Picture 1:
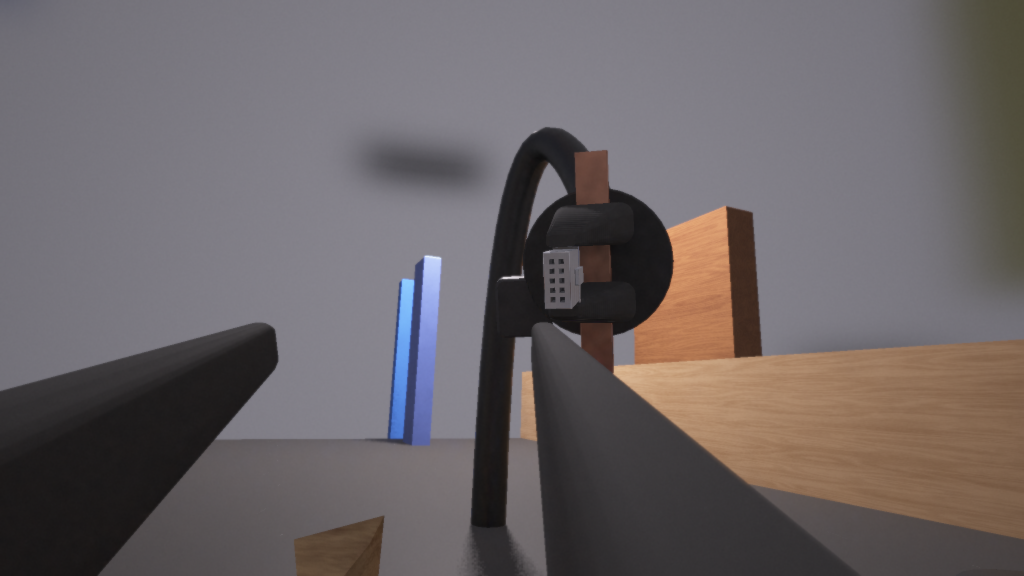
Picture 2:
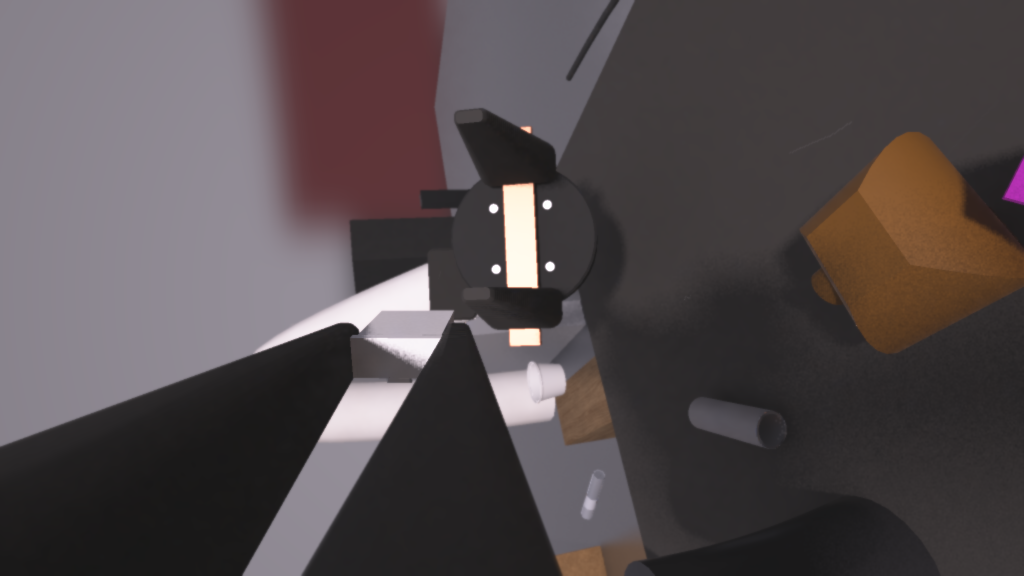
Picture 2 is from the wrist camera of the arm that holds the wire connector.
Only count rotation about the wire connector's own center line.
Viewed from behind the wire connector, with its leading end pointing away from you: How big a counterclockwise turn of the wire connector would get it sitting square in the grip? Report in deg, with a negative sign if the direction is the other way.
0
